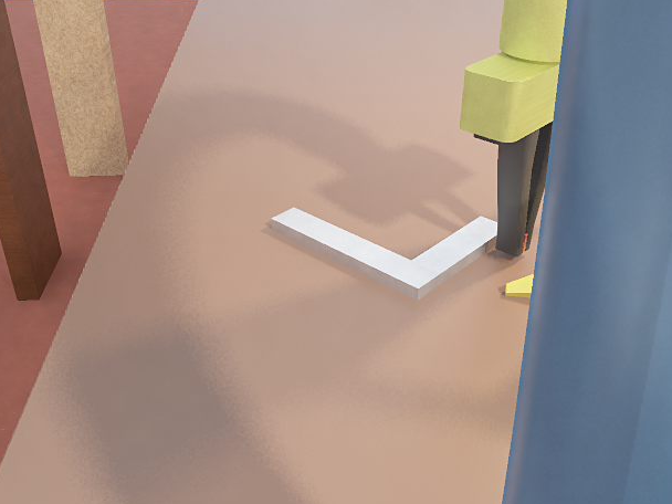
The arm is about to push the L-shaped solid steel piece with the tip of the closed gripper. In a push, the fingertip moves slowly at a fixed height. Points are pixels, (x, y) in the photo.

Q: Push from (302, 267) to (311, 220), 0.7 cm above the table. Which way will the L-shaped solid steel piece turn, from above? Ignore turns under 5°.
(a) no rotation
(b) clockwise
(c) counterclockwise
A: b

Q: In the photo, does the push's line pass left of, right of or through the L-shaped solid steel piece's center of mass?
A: Left of it

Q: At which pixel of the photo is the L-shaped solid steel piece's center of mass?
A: (393, 249)

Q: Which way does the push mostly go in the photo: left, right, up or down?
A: up
